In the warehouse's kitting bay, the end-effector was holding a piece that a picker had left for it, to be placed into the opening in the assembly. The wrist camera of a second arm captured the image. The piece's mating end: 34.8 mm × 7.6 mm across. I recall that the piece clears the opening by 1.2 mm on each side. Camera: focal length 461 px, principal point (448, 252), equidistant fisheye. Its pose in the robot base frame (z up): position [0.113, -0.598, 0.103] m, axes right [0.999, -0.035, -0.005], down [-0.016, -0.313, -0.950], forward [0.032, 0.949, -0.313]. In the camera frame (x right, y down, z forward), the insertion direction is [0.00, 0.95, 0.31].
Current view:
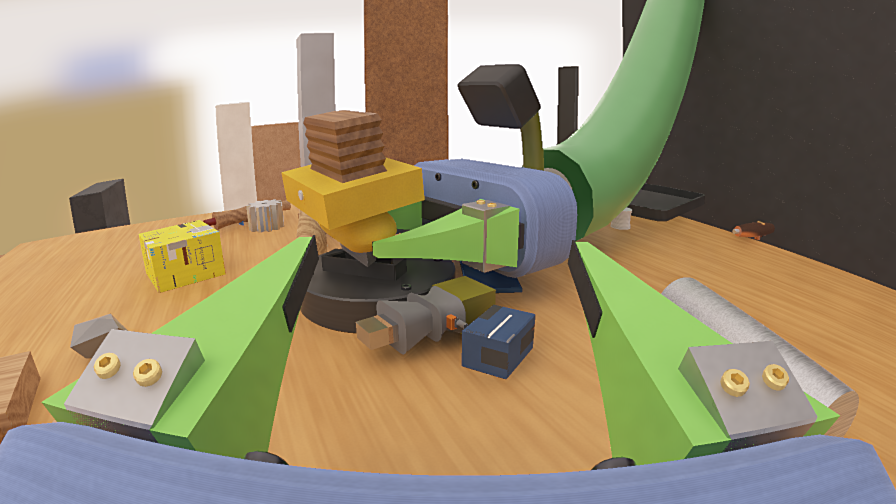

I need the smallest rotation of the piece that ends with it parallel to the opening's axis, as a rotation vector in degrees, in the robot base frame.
[-7, 4, 0]
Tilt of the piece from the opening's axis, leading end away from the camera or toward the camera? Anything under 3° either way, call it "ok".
away
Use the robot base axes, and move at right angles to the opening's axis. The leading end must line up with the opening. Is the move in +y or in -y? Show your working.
Move right ≈ 1.7 mm, along [0.99, 0.16, 0.00]
Move away from the camera ≈ 2.8 mm, along [-0.16, 0.99, 0.00]
y: 1.7 × 0.16 + 2.8 × 0.99 = 3.0 mm
Final answer: +y
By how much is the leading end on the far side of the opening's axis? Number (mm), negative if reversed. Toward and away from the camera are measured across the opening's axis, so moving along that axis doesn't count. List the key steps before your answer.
Leading end at (359, 255), opening at (362, 256)
Gap along the axis ≈ 1.5 mm
Pushed straight in, it lands at (359, 258)
Its miss has a component of 1.7 px toward the camera
Scale that way ≈ 0.61 px/mm
Offset = 1.7 / 0.61 = 2.8 mm
Final answer: -2.8
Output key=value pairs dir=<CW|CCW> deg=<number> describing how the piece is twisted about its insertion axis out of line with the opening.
dir=CW deg=34
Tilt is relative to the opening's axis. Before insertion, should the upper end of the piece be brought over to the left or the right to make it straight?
right
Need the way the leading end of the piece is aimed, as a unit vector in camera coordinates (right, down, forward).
[0.07, 0.90, 0.43]
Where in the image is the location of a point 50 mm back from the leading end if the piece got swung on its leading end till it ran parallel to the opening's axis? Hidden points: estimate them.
(354, 159)
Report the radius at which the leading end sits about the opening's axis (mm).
3.2 mm
